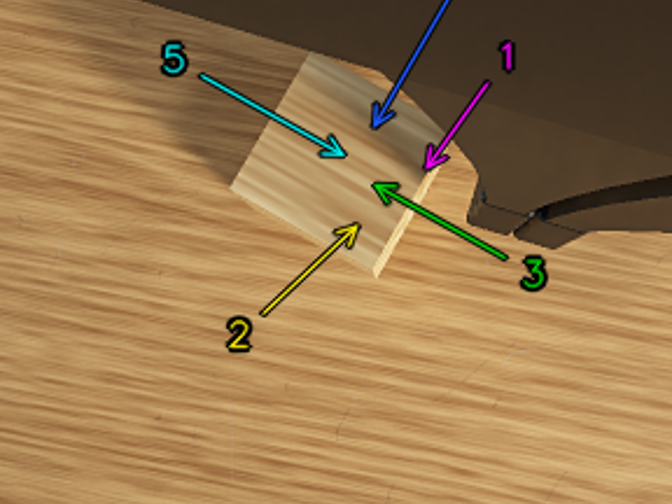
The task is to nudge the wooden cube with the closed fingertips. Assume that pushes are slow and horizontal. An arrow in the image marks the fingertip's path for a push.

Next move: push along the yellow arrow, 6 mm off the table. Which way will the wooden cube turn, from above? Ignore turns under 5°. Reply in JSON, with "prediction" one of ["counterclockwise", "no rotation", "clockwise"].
{"prediction": "counterclockwise"}
